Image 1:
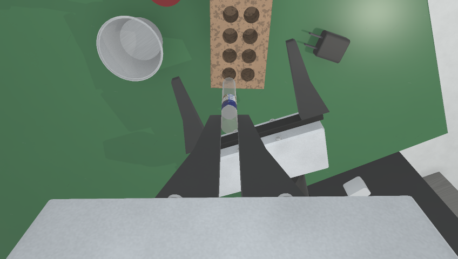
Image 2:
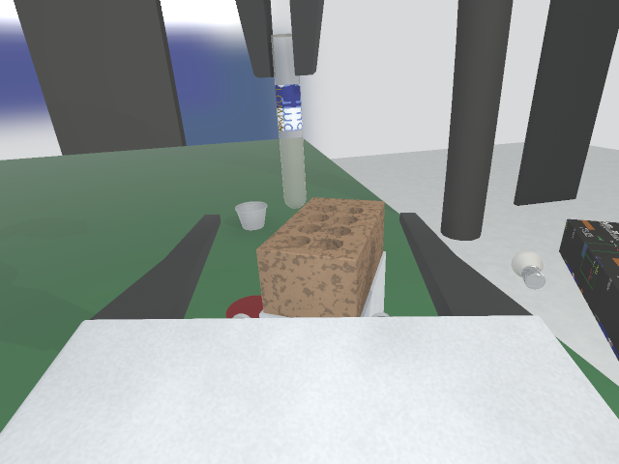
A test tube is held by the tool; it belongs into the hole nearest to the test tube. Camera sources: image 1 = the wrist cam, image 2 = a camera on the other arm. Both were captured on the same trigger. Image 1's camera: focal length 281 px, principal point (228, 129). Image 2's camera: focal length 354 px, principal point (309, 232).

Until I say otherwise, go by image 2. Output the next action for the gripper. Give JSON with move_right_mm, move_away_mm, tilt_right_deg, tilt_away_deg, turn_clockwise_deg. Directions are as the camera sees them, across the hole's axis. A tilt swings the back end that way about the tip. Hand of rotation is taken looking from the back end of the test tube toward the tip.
{"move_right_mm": 0.0, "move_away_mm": -0.1, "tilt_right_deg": 0, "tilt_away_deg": 0, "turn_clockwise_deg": 0}
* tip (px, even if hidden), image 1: (229, 81)
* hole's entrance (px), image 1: (229, 74)
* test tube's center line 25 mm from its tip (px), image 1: (229, 96)
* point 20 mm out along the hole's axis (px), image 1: (229, 84)
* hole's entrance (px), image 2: (298, 240)
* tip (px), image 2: (295, 207)
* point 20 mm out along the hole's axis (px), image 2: (295, 194)
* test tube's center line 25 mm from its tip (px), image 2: (291, 144)
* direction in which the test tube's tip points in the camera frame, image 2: [0.05, 0.92, 0.39]
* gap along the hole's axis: 14.5 mm
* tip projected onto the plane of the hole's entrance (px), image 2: (298, 240)
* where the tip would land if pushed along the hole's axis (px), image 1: (228, 74)
